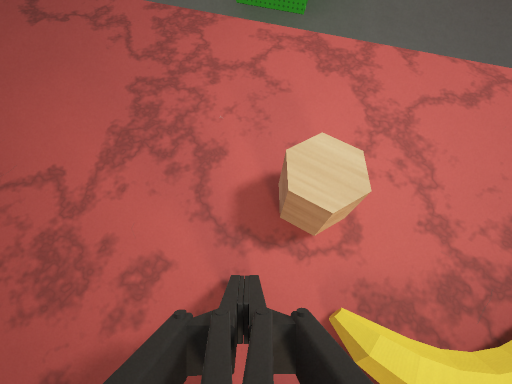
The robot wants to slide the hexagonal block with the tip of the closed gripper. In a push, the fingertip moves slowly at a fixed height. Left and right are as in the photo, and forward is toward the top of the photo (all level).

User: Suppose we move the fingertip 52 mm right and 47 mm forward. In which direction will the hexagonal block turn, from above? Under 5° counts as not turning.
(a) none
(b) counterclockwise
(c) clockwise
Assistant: b

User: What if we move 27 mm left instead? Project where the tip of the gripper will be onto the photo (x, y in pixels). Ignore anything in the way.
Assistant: (197, 290)

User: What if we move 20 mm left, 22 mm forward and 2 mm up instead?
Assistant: (212, 252)
